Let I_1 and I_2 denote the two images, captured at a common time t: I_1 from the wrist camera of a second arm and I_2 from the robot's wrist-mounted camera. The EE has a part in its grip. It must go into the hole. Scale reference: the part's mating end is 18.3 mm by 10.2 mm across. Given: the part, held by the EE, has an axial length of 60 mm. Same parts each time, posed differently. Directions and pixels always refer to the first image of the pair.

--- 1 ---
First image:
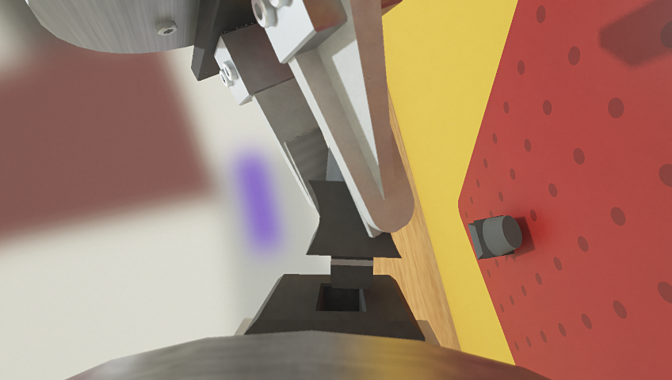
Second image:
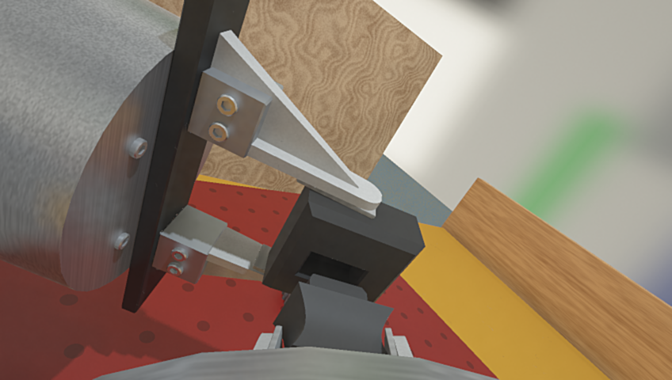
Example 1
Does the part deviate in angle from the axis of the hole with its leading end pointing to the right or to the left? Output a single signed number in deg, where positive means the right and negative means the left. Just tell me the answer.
-2.0

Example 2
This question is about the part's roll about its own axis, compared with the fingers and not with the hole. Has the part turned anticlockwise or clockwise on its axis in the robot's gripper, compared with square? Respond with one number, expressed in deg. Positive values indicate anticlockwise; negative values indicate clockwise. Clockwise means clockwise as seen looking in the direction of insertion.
-25.1

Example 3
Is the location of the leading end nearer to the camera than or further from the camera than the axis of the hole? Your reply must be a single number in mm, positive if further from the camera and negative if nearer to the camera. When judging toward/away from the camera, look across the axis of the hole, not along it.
1.2
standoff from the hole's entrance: 4.1 mm

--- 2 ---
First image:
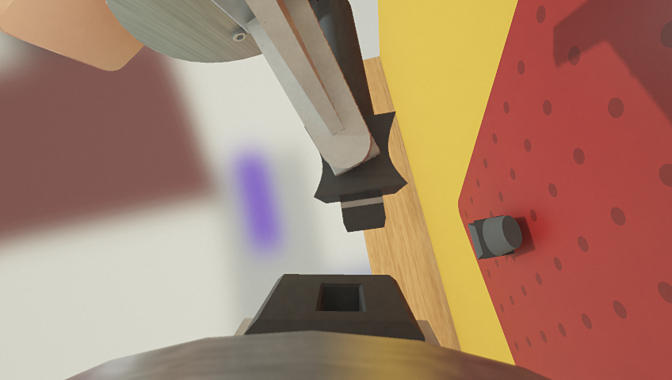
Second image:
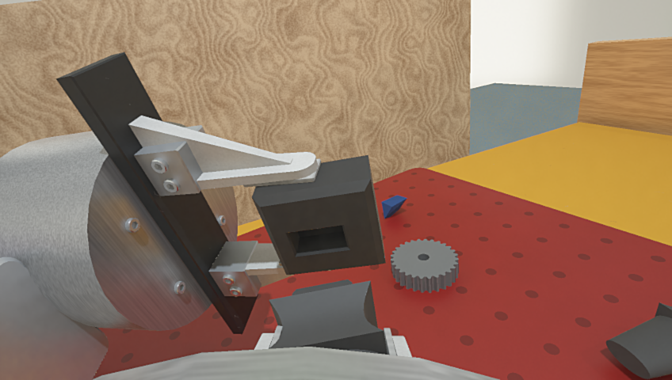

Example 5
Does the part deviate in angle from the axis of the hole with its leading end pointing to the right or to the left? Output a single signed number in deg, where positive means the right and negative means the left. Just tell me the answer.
8.4

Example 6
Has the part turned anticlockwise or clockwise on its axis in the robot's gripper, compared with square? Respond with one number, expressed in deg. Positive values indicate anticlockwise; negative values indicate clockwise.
9.6

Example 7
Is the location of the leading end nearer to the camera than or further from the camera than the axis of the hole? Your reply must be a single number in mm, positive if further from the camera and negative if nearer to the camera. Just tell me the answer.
1.8
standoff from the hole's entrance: 17.4 mm

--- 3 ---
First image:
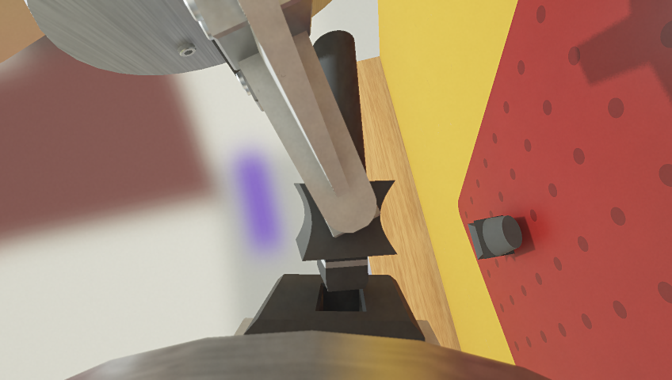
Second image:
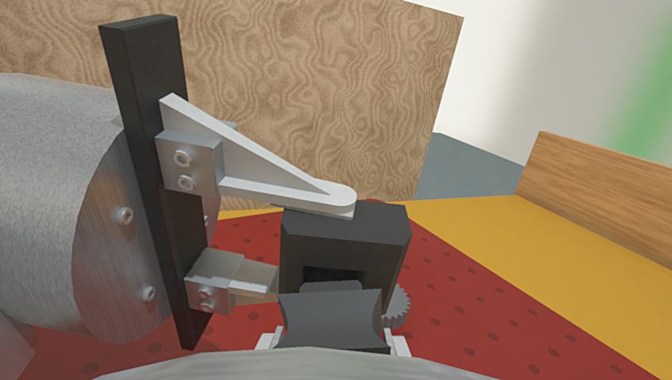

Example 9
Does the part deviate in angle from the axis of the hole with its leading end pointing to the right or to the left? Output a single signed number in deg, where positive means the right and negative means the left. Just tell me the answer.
2.0

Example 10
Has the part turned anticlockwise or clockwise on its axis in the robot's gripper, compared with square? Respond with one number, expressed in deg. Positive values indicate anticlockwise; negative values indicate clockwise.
4.0

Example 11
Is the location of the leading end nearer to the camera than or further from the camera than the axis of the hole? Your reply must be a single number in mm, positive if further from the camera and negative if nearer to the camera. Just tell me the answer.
0.0
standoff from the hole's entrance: 4.1 mm

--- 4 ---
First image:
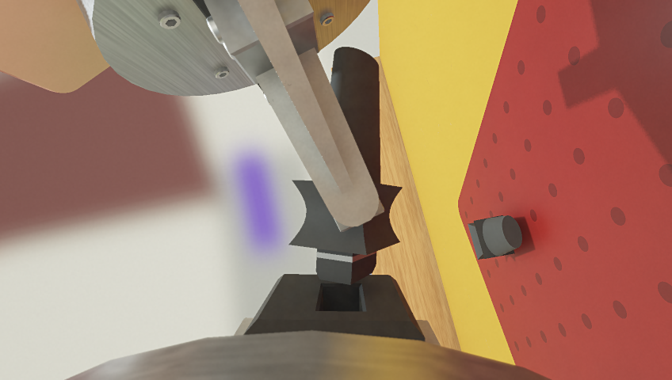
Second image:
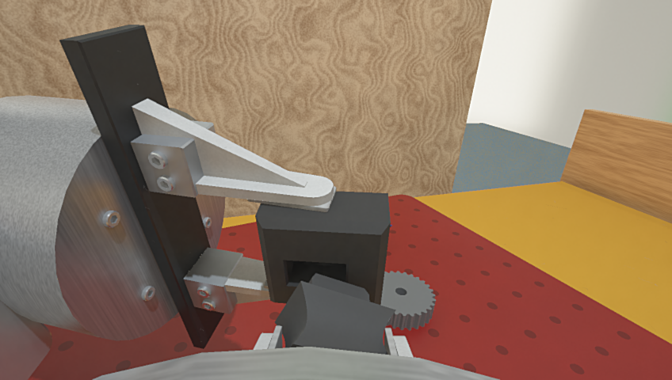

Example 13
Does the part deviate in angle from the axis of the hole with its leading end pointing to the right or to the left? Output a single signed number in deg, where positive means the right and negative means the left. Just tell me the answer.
-2.7

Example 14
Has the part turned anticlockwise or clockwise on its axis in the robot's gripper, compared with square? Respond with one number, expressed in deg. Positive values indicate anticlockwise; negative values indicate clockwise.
-25.2

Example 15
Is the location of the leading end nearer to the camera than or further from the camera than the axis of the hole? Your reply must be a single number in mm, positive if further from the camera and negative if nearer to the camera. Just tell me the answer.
6.0
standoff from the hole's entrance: 3.4 mm

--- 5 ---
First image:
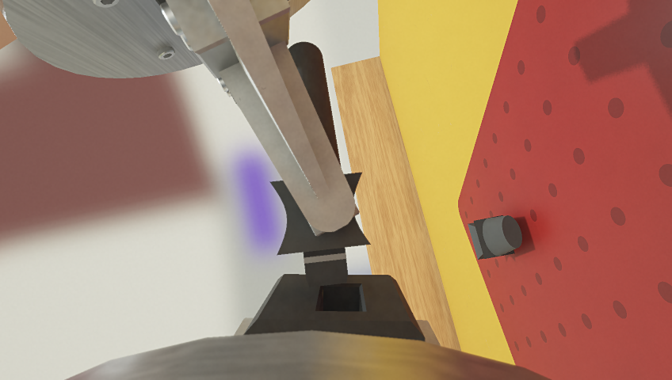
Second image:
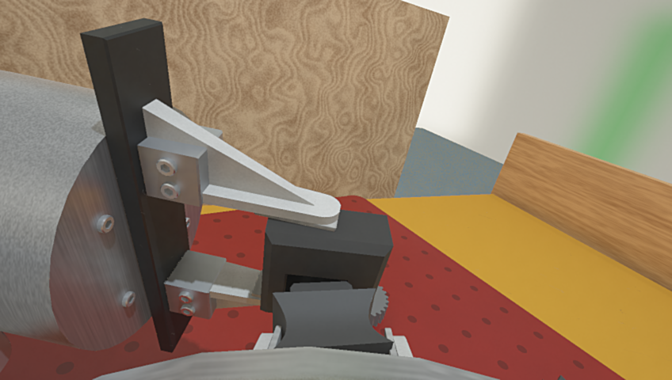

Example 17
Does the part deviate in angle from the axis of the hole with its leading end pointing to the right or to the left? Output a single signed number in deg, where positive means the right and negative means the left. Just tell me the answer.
6.2

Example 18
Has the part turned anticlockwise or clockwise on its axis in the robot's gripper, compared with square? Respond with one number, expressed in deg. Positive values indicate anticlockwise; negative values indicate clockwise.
-5.5

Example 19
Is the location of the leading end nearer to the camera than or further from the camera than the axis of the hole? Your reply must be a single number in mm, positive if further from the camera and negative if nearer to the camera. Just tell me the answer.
1.4
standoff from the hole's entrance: 4.1 mm
